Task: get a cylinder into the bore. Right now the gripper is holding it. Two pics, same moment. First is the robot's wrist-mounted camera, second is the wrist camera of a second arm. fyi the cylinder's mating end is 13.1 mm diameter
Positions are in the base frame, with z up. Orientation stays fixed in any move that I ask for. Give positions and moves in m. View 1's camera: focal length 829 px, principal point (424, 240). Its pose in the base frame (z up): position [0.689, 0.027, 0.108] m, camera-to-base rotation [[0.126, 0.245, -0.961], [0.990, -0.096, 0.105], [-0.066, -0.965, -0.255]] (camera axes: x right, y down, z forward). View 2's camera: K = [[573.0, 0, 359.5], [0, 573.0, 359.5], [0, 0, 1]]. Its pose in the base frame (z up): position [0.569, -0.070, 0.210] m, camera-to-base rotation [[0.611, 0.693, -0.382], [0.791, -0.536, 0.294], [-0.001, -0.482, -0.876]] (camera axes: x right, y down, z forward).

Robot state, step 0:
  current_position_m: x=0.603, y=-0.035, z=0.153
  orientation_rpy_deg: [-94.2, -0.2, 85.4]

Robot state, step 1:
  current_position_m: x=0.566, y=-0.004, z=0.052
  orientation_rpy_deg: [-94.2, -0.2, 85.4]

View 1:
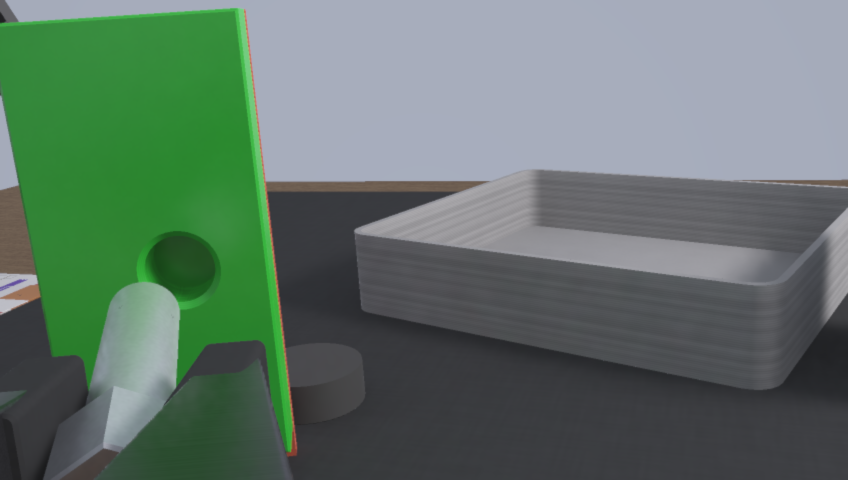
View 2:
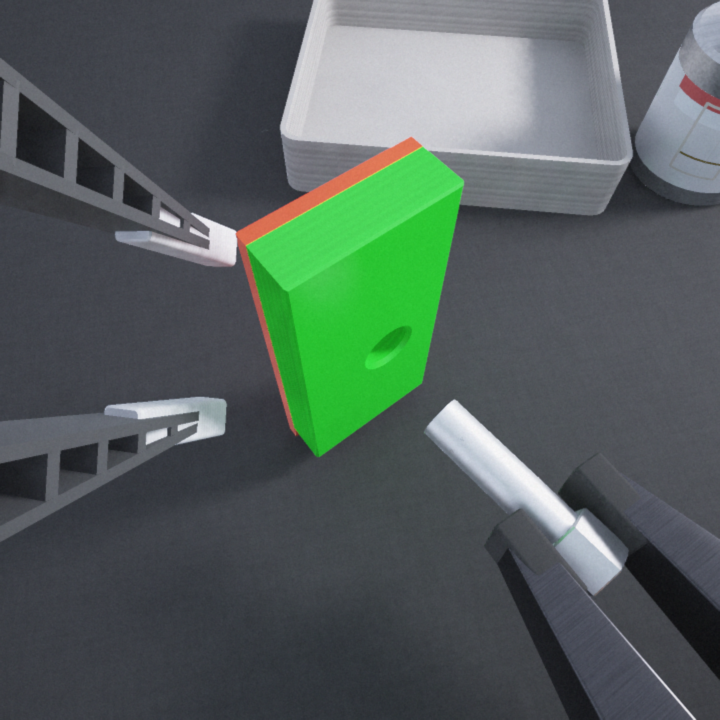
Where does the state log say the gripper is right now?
x=0.566, y=-0.004, z=0.052
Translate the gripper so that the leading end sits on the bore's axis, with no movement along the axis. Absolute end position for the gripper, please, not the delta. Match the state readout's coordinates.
x=0.566, y=-0.001, z=0.053
